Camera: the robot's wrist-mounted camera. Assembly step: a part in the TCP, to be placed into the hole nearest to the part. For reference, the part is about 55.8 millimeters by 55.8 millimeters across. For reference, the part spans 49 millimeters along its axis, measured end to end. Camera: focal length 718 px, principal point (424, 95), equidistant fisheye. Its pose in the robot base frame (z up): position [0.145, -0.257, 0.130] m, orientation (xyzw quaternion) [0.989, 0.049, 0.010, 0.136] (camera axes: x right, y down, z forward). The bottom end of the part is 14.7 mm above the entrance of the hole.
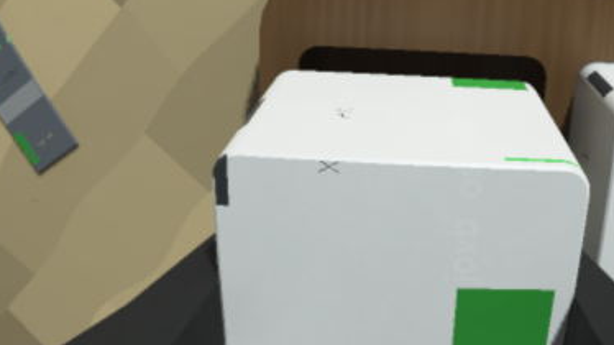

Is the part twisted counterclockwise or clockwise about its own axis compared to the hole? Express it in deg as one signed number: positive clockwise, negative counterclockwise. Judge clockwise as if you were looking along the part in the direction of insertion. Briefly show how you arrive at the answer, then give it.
Across its leading end, its midline runs from (274, 192) to (526, 203)
Matched to the hole, that would run from (274, 192) to (526, 203)
So it's rolled about 0°
=> 0

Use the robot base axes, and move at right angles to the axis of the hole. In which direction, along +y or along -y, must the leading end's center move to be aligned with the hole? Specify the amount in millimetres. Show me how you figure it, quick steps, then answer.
Move right ≈ 3.7 mm, along [1.00, 0.06, 0.00]
Move farther from the camera ≈ -1.4 mm, along [0.06, -1.00, 0.00]
y: 3.7 × 0.06 + -1.4 × -1.0 = 1.6 mm
=> +y, 1.6 mm

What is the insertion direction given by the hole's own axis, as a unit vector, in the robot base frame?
[0.00, 0.00, -1.00]

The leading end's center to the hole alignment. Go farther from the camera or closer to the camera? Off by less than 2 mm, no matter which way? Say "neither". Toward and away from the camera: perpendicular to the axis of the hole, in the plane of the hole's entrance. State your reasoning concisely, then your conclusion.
Leading end at (400, 198), hole at (417, 168)
Gap along the axis ≈ 14.7 mm
Pushed straight in, it lands at (401, 173)
Its miss has a component of 5.5 px farther from the camera
Scale that way ≈ 3.9 px/mm
Offset = 5.5 / 3.9 = 1.4 mm
=> neither

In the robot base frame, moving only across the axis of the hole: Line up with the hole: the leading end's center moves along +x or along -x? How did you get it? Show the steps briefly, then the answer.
Move right ≈ 3.7 mm, along [1.00, 0.06, 0.00]
Move farther from the camera ≈ -1.4 mm, along [0.06, -1.00, 0.00]
x: 3.7 × 1.0 + -1.4 × 0.06 = 3.6 mm
=> +x

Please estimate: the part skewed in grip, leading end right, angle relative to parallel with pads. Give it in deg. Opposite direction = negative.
0

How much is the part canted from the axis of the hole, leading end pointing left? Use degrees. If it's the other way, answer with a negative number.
0

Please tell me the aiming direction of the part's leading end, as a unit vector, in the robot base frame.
[-0.01, 0.00, -1.00]

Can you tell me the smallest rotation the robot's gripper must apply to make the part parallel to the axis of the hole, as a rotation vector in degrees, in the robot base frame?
[0, 0, 0]
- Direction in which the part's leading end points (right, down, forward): [-0.01, -0.27, 0.96]
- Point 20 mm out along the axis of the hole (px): (417, 203)
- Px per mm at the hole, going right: 4.2
